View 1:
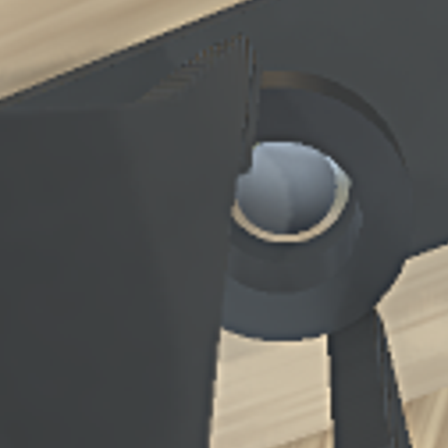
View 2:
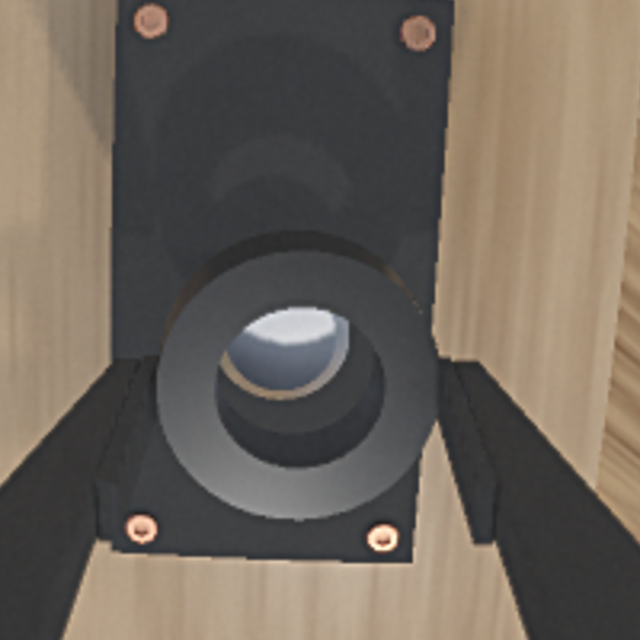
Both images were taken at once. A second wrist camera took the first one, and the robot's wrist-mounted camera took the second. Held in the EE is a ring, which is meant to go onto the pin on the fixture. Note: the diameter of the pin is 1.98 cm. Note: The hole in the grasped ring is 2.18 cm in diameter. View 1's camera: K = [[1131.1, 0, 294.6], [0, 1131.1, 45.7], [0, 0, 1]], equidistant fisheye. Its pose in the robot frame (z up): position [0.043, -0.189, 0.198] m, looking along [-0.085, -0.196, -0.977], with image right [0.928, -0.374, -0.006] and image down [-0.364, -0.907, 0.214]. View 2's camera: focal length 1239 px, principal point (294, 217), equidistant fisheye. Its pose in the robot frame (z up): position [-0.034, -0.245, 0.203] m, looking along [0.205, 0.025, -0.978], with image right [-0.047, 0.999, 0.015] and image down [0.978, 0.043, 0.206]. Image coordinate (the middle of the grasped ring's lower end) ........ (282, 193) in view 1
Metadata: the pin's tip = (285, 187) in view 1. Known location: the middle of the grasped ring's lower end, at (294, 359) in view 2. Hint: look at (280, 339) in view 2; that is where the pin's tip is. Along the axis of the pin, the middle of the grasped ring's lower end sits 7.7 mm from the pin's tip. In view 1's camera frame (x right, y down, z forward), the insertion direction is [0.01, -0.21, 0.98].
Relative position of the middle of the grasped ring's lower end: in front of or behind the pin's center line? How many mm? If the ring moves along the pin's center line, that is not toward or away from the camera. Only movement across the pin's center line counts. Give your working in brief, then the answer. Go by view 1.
View 1: leading end at (282, 193), pin at (285, 187)
View 2: leading end at (294, 359), pin at (280, 339)
Let g be the gap along the axis, d the offset away from view 1's camera, and s the offset to the right in view 1
s ≈ -0.3 mm
In view 1 it looks 0.9 mm out along the axis: 0.33 g + 0.94 d = 0.9
In view 2 it looks 2.9 mm out along the axis: 0.3 g - 0.45 d + 0.84 s = 2.9
Solving: g = 7.8 mm, d = -1.8 mm
Final answer: in front, 1.8 mm
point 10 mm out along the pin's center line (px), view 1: (284, 210)
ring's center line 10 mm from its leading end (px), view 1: (280, 214)
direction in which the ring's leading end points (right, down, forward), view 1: [0.02, -0.17, 0.99]
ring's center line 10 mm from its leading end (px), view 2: (299, 384)
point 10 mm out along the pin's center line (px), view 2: (281, 361)
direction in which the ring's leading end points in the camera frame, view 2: [-0.07, -0.21, 0.98]
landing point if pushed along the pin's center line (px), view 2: (293, 342)
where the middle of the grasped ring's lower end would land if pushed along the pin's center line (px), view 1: (283, 176)
